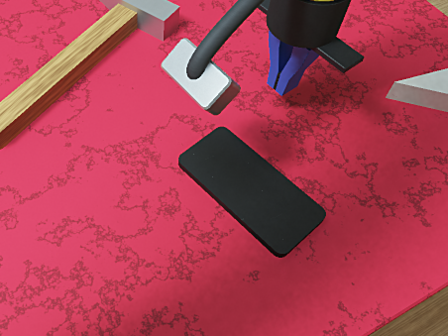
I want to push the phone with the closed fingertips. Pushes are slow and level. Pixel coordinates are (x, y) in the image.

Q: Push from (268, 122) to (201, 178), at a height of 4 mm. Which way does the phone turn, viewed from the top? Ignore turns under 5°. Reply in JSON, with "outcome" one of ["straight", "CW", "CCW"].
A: {"outcome": "CCW"}
